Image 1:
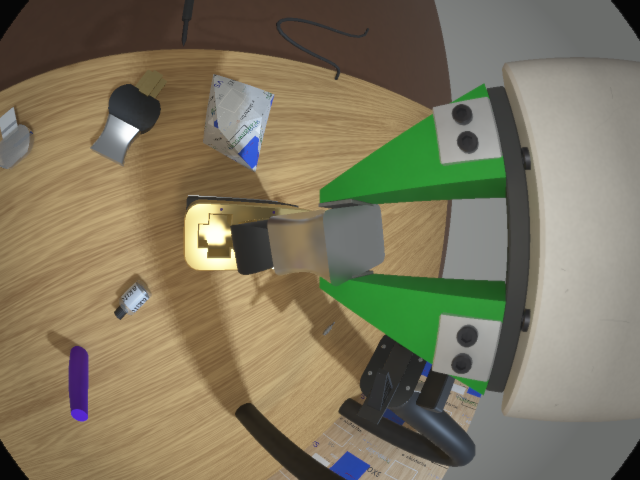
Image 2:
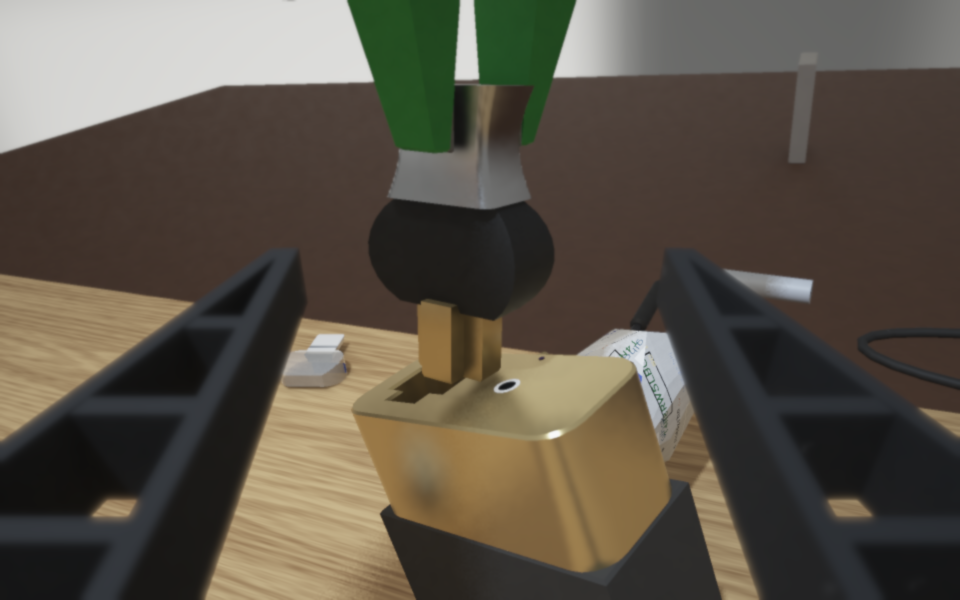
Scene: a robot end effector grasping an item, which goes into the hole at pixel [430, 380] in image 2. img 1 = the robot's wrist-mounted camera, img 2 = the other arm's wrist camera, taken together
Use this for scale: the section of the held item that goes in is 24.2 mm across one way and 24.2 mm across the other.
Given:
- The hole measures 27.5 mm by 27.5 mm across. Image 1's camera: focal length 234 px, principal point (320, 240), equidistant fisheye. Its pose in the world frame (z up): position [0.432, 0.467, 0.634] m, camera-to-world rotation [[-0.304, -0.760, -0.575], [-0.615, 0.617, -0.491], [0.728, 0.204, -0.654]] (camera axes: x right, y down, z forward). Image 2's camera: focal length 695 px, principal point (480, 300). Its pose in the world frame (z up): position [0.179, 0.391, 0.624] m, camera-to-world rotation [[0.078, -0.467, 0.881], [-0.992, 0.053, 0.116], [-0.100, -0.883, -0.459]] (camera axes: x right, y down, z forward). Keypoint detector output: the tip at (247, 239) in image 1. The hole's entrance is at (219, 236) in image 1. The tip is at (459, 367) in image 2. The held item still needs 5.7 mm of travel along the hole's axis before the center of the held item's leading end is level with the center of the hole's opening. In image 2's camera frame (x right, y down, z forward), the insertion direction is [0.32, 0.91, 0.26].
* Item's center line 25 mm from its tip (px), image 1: (268, 239)
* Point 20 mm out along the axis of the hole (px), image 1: (223, 243)
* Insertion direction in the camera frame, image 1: [-0.50, -0.21, 0.84]
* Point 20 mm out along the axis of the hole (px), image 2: (410, 326)
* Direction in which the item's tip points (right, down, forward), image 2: [-0.01, 0.95, 0.30]
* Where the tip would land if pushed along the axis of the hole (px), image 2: (465, 383)
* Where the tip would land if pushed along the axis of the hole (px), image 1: (246, 237)

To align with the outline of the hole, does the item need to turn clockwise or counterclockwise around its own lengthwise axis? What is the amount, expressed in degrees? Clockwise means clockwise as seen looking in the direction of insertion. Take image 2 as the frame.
9.7 degrees clockwise

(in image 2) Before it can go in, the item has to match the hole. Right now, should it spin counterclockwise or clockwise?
clockwise

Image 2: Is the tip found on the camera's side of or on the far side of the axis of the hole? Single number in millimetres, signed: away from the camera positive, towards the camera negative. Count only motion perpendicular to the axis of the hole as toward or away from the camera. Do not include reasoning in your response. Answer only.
-14.8

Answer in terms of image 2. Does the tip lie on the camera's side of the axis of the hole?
Yes

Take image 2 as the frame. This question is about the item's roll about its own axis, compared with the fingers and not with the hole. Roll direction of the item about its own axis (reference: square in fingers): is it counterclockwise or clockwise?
Counterclockwise

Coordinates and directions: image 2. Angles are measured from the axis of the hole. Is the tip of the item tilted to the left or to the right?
The tip is tilted to the left.

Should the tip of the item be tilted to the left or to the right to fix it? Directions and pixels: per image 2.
The tip should be tilted to the right.

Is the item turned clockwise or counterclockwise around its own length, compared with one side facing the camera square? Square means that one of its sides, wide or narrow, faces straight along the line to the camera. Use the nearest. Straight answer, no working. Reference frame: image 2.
Clockwise

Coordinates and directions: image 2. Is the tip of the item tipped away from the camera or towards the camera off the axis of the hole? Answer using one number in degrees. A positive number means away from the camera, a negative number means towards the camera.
5.2

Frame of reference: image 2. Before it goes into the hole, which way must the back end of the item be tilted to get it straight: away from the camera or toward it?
The back end must be tilted 5.2° away from the camera.

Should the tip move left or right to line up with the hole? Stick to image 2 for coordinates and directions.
Left

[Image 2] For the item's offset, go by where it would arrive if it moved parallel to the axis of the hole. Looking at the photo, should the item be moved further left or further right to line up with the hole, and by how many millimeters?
Further left, 10.2 mm

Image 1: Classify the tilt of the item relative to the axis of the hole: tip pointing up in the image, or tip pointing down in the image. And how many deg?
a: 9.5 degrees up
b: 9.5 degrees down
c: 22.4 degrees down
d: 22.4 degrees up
b

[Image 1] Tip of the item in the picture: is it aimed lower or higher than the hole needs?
lower
